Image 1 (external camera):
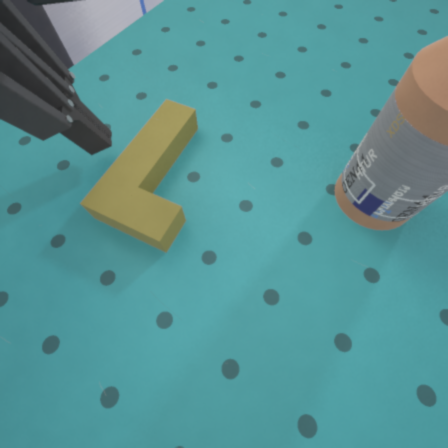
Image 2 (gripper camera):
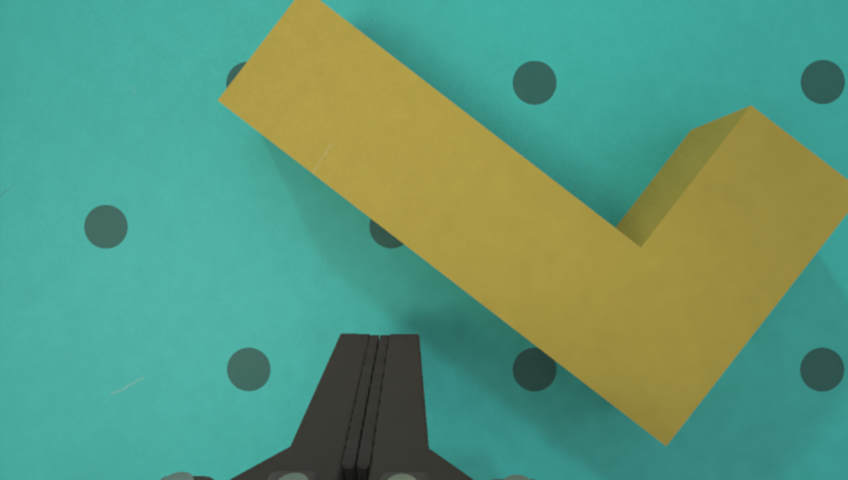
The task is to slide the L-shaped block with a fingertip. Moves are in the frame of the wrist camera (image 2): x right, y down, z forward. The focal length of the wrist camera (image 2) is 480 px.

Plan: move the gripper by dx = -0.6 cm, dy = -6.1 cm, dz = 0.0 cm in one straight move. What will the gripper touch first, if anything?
The L-shaped block

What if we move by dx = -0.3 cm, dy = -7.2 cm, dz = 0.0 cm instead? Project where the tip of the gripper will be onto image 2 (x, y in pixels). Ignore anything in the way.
(367, 52)

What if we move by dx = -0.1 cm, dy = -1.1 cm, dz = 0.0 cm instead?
(375, 327)
